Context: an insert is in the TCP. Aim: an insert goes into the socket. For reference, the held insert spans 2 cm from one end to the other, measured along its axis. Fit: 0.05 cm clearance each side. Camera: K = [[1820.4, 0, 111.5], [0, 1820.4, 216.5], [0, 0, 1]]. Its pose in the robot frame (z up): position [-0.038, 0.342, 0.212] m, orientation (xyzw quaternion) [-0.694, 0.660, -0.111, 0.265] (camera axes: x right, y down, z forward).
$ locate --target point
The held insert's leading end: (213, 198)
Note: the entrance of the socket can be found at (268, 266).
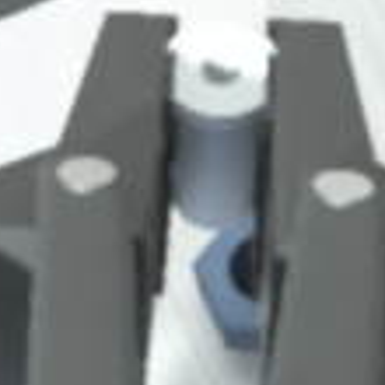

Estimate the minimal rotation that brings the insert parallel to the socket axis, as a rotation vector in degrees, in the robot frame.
[-10, -4, 0]
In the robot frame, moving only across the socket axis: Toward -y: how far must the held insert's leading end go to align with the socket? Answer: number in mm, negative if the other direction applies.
3
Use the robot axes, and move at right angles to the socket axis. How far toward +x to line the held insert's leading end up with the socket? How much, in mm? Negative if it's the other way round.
2
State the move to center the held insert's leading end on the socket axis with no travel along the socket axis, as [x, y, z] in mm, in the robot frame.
[1.5, -3.4, 0.0]
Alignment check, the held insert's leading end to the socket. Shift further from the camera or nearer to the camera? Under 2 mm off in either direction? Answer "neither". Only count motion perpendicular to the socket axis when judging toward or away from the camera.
neither
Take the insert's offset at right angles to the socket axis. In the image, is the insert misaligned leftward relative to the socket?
Yes
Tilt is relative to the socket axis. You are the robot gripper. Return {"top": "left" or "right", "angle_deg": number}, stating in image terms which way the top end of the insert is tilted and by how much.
{"top": "right", "angle_deg": 11}
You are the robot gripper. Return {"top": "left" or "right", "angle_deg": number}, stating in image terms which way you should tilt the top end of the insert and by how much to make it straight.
{"top": "left", "angle_deg": 11}
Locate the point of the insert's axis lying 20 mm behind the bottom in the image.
(220, 71)
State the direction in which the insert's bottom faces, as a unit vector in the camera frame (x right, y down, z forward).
[0.01, 0.57, 0.82]
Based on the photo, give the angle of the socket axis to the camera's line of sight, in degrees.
30 degrees
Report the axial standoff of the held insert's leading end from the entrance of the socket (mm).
17 mm
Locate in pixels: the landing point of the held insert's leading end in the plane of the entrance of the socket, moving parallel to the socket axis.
(236, 278)
